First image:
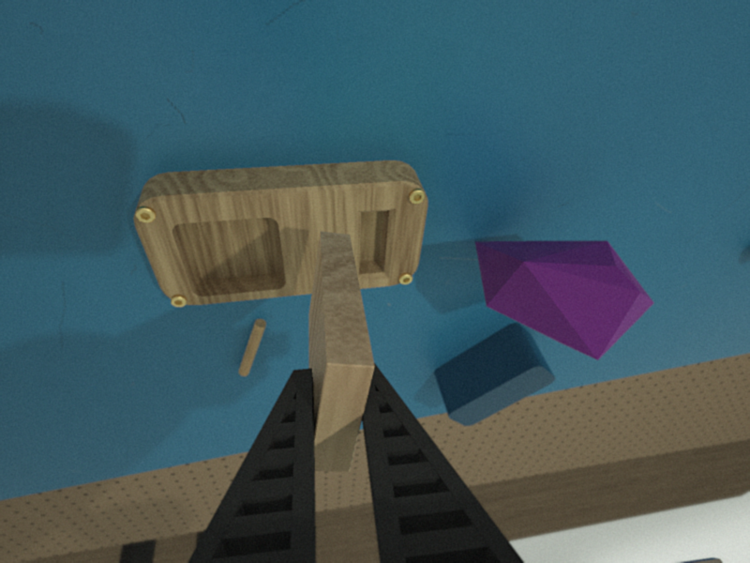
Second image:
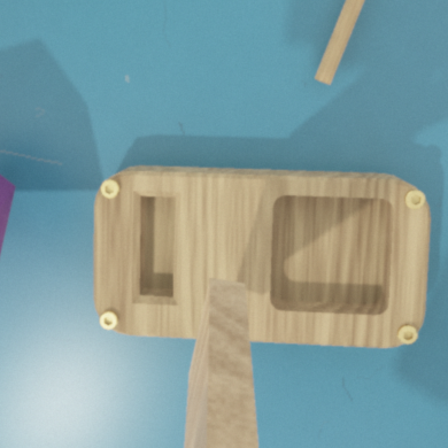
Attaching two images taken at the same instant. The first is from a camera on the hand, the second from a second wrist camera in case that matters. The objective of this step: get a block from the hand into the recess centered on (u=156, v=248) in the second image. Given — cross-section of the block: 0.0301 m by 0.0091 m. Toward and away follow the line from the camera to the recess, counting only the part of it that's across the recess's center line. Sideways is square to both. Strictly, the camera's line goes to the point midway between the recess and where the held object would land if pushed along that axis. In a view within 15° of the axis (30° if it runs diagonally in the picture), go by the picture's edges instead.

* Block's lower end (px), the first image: (328, 275)
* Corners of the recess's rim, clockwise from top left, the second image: (139, 197), (174, 198), (172, 299), (138, 297)
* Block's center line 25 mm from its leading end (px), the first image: (331, 320)
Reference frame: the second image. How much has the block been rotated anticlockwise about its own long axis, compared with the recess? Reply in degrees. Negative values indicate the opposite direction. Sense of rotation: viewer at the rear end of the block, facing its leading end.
-10
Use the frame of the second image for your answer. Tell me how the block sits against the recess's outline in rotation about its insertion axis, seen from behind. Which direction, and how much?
Clockwise, 10 degrees
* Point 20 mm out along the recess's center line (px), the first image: (384, 283)
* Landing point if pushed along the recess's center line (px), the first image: (320, 223)
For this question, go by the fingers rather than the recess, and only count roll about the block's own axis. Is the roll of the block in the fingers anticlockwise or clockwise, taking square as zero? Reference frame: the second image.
Clockwise
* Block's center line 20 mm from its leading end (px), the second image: (216, 383)
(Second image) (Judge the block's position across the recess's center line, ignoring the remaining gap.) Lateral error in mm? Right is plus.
24.0 mm
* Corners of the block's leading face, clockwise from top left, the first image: (320, 230), (349, 234), (336, 315), (309, 313)
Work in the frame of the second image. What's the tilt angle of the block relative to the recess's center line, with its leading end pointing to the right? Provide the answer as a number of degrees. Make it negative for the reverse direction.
-8
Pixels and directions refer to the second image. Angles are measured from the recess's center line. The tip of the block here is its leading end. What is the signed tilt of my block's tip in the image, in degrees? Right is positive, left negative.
-8°
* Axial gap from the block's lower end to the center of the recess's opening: 27.4 mm
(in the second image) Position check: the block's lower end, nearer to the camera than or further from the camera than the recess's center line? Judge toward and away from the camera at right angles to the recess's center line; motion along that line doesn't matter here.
Further
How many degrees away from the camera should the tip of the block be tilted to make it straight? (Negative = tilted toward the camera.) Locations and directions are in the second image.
13°
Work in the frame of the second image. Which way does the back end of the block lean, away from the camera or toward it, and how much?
Away from the camera, 13 degrees.
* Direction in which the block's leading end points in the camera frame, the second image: [0.00, -0.34, 0.94]
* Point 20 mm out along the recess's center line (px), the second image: (144, 266)
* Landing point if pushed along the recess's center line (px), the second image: (221, 294)
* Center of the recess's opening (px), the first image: (374, 247)
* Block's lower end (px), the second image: (216, 328)
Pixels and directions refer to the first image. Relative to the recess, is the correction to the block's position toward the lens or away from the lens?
Away from the lens
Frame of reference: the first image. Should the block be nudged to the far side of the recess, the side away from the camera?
Yes
